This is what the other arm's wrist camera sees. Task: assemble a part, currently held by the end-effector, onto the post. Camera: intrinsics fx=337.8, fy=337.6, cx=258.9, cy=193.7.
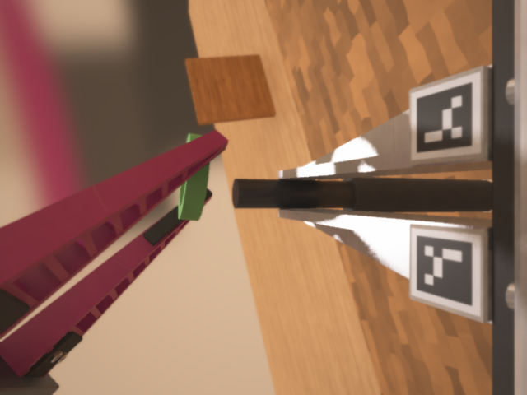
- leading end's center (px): (202, 178)
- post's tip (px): (235, 193)
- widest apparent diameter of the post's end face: 30 px
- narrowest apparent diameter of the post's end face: 7 px
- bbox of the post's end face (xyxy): [232, 178, 238, 208]
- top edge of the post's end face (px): (235, 178)
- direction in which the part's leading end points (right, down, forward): [0.95, 0.11, 0.29]

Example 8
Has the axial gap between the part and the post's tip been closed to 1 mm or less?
no
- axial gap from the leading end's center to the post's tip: 14 mm
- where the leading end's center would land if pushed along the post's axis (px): (237, 179)
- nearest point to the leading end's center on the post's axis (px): (201, 193)

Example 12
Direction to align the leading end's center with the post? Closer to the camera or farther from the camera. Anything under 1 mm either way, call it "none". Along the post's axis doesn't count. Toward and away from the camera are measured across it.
farther

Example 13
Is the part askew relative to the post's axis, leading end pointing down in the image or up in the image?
down

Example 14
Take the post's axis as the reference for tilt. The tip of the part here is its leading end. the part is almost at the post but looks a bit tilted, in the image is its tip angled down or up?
its tip is angled down.
